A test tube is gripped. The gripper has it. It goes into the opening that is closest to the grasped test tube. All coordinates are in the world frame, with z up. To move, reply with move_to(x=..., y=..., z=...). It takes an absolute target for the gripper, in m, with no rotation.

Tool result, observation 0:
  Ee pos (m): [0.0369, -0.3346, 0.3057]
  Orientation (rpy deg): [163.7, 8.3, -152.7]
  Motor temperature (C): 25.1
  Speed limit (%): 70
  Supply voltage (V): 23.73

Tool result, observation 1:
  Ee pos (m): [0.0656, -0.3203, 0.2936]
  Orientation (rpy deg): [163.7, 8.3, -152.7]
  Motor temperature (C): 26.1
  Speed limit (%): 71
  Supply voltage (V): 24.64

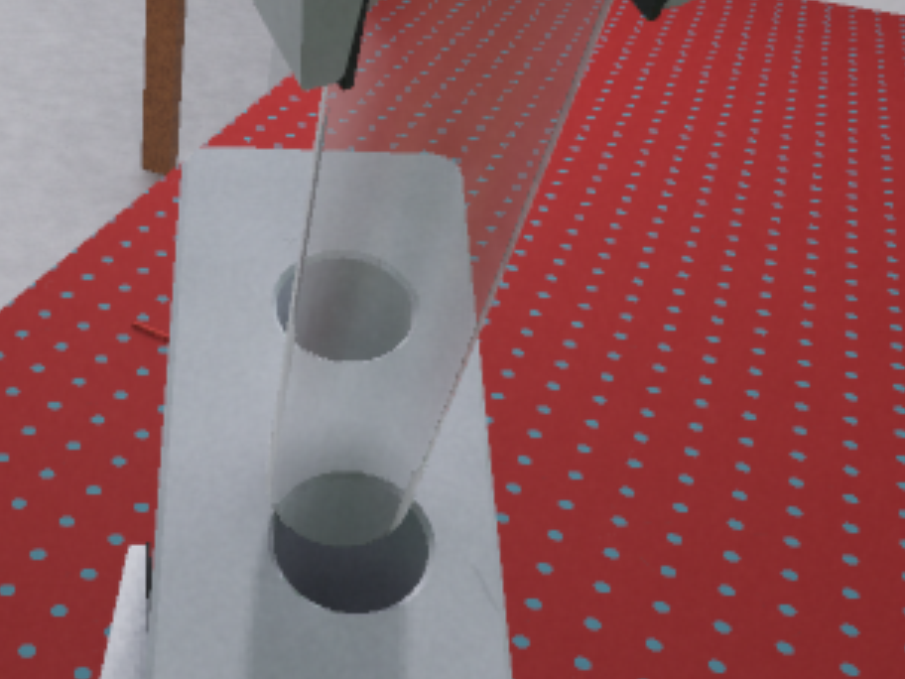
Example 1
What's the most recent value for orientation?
[163.7, 8.3, -152.7]

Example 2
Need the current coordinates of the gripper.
[0.0656, -0.3203, 0.2936]
